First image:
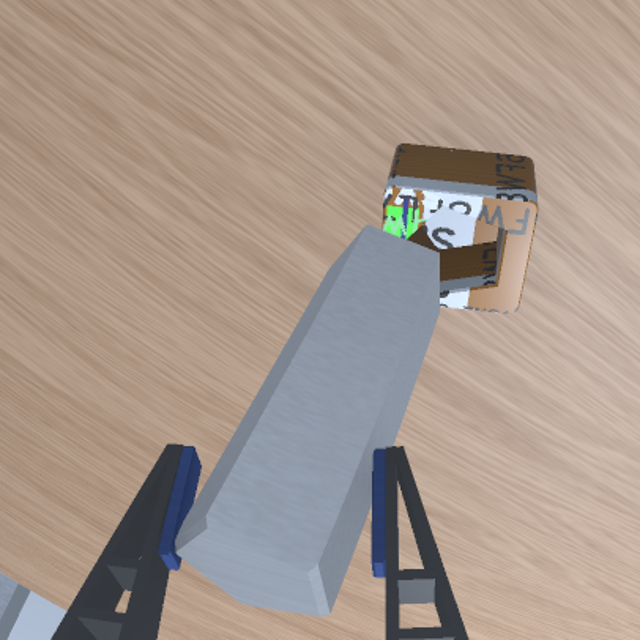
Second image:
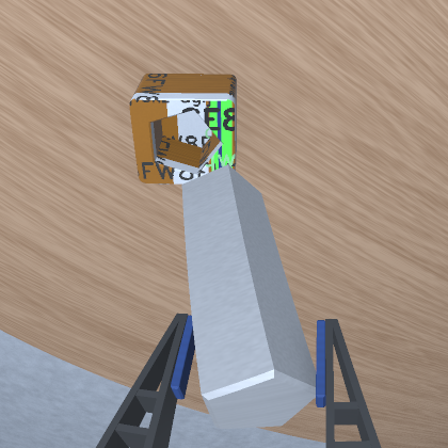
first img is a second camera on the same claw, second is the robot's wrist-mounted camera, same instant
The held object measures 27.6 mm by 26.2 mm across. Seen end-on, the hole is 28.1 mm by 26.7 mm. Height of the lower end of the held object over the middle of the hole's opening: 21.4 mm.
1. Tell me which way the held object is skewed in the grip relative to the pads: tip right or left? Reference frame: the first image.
right
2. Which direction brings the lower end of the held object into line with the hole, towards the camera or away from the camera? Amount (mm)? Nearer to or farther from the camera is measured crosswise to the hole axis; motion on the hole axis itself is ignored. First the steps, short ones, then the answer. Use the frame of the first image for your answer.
The first image: tip at (390, 273), hole at (454, 254)
The second image: tip at (219, 197), hole at (183, 144)
Let g be the gap along the axis, d the offset away from the first image's camera, and s the offset to the right in the first image
s ≈ -14.7 mm
In the first image it looks 5.7 mm out along the axis: 0.59 g + 0.81 d + 0.06 s = 5.7
In the second image it looks 14.9 mm out along the axis: 0.53 g - 0.83 d + 0.18 s = 14.9
Solving: g = 21.4 mm, d = -7.5 mm
So: 7.5 mm away
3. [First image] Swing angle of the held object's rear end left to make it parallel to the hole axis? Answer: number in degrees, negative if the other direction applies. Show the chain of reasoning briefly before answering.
Tip at (390, 273)
50 mm back along its center line: (314, 438)
If it were straight, that would be at (354, 445)
The difference has a component of 40.3 px left
At about 5.68 px/mm, that's 40.3 / 5.68 = 7.1 mm
Its rear end leans asin(7.1 / 50) = 8° that way, so its tip points right
So: -8
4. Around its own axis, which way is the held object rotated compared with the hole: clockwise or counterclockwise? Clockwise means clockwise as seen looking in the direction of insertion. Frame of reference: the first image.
counterclockwise
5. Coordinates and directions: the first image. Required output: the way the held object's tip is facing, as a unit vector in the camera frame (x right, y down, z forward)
[0.27, -0.47, 0.84]
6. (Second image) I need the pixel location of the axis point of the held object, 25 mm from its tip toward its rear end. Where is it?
(227, 247)
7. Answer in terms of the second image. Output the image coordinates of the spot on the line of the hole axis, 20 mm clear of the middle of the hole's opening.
(176, 175)
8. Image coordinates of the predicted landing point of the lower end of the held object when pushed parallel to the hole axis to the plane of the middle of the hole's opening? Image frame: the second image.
(222, 163)
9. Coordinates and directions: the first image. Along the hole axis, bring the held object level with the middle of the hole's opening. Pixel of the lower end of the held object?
(401, 222)
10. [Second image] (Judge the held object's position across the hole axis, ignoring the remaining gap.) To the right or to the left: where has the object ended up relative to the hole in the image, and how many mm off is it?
To the right, 15.6 mm
